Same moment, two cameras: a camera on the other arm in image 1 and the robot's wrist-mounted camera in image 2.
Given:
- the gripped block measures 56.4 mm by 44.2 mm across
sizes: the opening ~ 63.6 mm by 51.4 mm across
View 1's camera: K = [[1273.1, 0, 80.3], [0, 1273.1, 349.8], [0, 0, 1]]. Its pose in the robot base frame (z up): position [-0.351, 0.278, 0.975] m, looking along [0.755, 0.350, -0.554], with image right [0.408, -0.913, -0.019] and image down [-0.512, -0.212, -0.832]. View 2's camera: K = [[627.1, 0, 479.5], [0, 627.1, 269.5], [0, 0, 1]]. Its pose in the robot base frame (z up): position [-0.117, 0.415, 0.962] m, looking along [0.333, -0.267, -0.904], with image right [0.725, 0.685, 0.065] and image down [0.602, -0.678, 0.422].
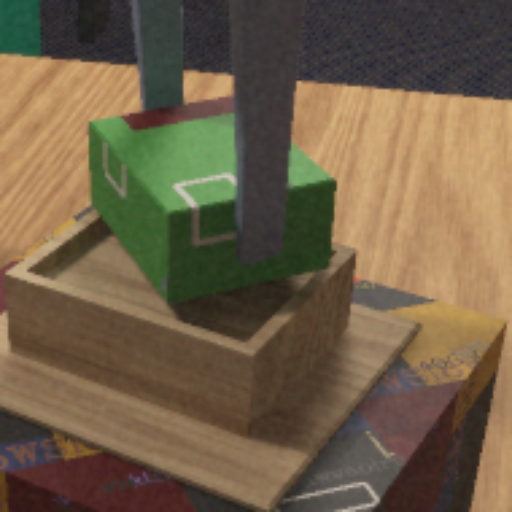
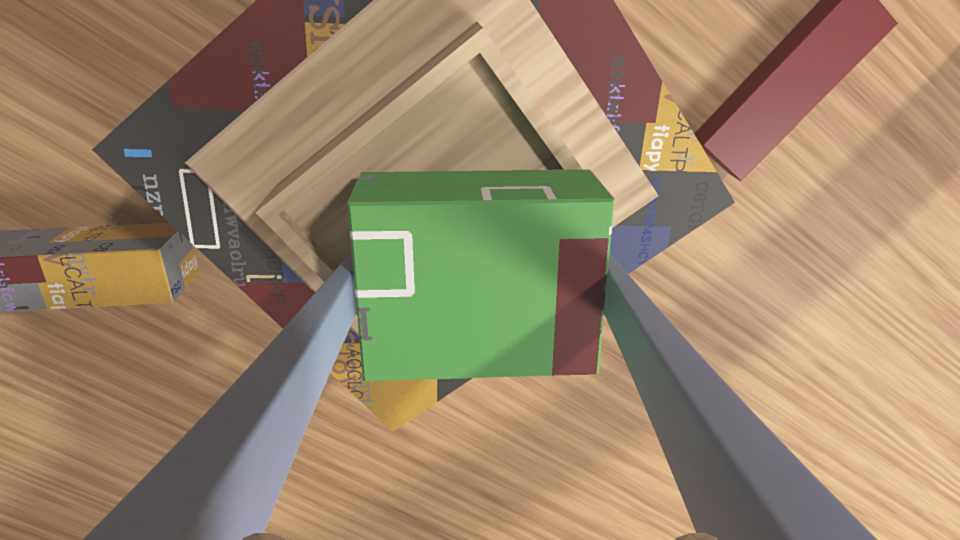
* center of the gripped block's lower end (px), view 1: [204, 235]
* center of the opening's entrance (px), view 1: [182, 261]
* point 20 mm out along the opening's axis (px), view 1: [184, 191]
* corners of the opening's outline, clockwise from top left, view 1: [25, 270], [130, 193], [337, 251], [246, 343]
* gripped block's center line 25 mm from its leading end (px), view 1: [206, 150]
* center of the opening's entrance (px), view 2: [441, 216]
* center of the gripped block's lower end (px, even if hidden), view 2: [476, 252]
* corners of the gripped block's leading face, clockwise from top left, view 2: [364, 173], [586, 171], [575, 322], [375, 327]
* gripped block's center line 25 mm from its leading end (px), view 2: [482, 294]
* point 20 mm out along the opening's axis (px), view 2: [442, 246]
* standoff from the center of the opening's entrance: 0.9 mm
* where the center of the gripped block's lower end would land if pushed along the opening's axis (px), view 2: [476, 251]
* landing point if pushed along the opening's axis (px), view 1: [204, 238]

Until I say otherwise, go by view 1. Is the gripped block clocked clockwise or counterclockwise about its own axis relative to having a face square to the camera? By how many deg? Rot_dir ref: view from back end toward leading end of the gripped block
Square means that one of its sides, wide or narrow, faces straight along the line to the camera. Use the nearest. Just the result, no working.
counterclockwise, 24.2°

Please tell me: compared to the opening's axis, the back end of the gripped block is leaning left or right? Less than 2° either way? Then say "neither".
neither

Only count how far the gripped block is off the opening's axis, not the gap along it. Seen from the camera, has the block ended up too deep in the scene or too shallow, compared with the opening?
Too deep

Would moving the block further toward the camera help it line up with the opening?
Yes

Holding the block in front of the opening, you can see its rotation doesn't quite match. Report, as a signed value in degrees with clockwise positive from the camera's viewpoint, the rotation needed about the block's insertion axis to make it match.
-37.2 degrees

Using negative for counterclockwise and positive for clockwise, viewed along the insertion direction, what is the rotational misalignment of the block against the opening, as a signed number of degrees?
+37.2°

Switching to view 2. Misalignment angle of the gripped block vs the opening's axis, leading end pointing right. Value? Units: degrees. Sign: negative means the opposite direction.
0.5

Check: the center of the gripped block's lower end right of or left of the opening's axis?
right

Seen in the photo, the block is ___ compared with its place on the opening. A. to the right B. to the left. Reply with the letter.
A
